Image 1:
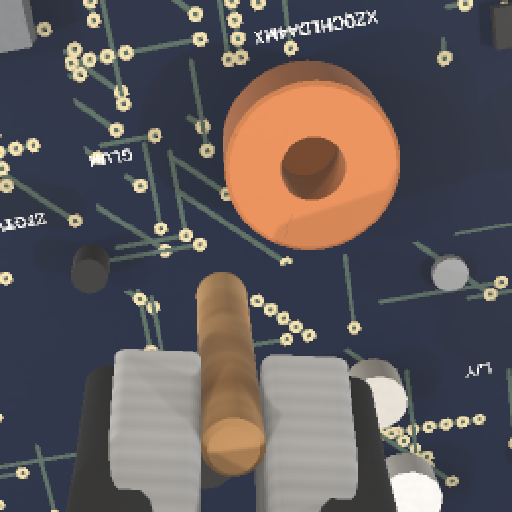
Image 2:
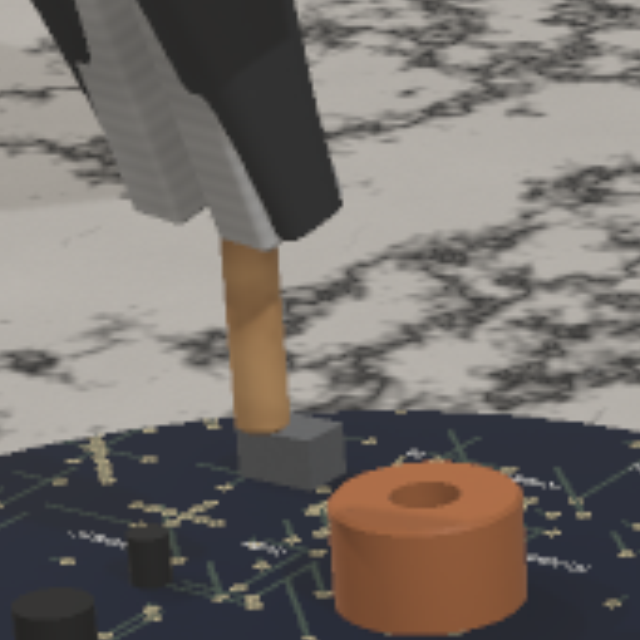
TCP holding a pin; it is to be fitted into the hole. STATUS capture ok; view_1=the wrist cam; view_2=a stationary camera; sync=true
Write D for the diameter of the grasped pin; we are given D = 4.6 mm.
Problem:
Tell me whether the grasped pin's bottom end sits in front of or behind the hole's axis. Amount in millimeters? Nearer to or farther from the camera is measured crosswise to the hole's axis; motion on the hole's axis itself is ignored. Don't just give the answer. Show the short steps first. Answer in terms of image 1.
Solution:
Image 1: tip at (221, 293), hole at (312, 168)
Image 2: tip at (263, 427), hole at (425, 495)
Let g be the gap along the axis, d the offset away from image 1's camera, and s the offset to the right in image 1
s ≈ -10.4 mm
In image 1 it looks 7.9 mm out along the axis: 0.29 g + 0.95 d + 0.14 s = 7.9
In image 2 it looks 6.4 mm out along the axis: 0.93 g - 0.3 d - 0.21 s = 6.4
Solving: g = 7.0 mm, d = 7.7 mm
Answer: behind, 7.7 mm
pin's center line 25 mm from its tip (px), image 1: (231, 419)
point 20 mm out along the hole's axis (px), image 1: (336, 239)
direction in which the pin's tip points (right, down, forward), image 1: [0.00, -0.41, 0.91]
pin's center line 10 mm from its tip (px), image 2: (254, 312)
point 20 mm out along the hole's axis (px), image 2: (411, 266)
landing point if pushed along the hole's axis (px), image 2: (269, 505)
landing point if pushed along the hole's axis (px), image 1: (219, 266)
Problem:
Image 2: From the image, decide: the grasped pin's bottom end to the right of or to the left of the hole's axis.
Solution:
left
